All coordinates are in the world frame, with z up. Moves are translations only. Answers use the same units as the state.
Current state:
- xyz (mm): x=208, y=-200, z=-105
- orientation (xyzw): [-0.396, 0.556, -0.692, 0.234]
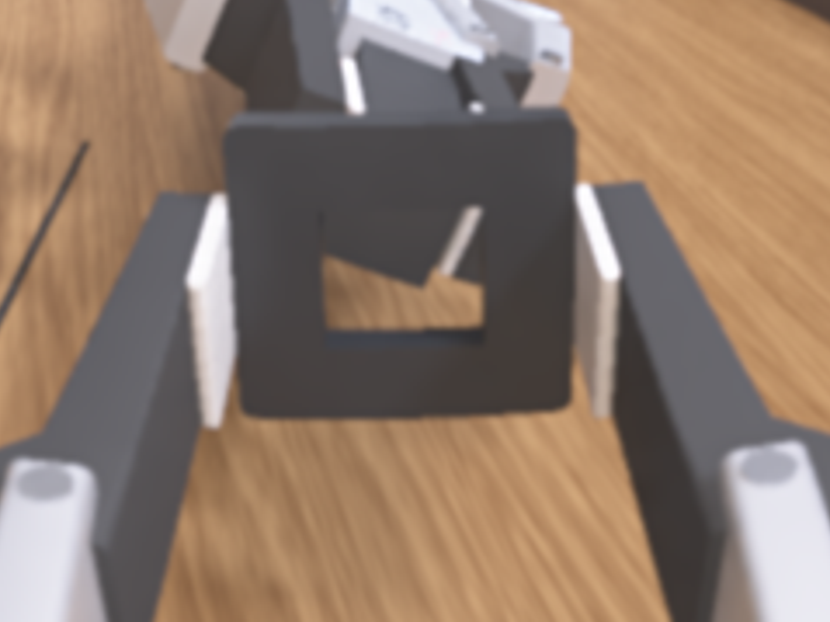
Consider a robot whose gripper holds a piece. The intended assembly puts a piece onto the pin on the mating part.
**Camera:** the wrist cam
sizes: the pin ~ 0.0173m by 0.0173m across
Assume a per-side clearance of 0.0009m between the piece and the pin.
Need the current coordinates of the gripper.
x=208, y=-200, z=-105

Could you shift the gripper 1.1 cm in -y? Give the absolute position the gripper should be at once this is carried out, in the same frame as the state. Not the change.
x=208, y=-211, z=-105
